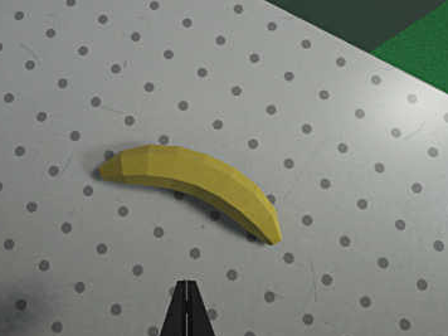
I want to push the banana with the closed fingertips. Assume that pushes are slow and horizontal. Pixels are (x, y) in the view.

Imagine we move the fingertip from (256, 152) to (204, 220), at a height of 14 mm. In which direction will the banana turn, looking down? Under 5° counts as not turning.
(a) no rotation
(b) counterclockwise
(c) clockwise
c
